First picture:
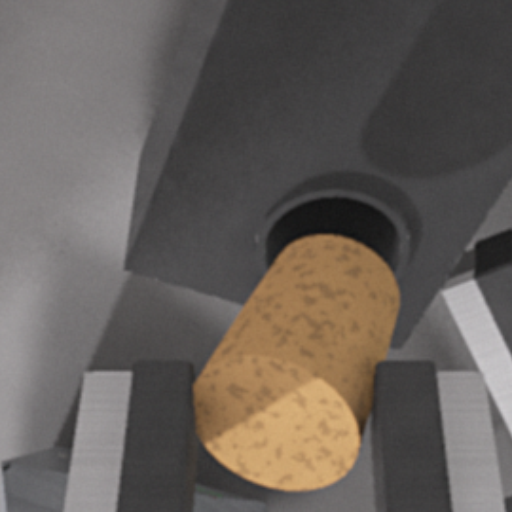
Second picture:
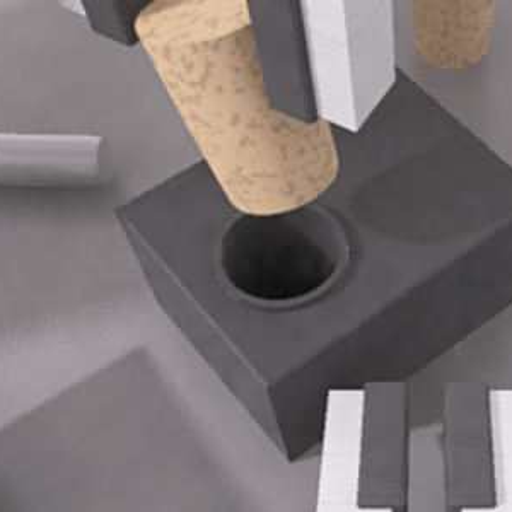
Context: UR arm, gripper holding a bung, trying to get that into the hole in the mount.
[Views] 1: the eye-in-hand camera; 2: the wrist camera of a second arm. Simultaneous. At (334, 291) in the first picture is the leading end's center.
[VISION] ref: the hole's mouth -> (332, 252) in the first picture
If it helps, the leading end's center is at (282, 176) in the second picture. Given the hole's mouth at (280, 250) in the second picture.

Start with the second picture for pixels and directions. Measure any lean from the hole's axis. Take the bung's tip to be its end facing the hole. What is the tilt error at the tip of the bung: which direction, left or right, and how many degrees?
Right, 9.5°
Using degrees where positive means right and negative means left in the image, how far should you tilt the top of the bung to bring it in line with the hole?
9.5°
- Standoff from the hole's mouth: 14 mm
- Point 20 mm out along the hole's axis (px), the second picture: (262, 170)
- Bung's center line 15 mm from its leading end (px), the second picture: (249, 93)
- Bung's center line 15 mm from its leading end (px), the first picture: (305, 356)
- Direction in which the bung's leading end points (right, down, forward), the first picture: [0.29, -0.64, 0.71]
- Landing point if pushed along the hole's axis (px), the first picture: (332, 228)
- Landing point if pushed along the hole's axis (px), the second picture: (293, 231)
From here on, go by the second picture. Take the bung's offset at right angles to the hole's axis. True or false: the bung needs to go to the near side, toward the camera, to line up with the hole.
True
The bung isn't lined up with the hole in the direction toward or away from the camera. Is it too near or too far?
Too far
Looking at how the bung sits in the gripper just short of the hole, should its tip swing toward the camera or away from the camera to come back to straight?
Its tip should swing 15.0° away from the camera.
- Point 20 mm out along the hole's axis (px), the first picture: (336, 343)
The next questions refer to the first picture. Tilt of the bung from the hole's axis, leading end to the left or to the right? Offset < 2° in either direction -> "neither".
Right
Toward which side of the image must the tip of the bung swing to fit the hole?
Left
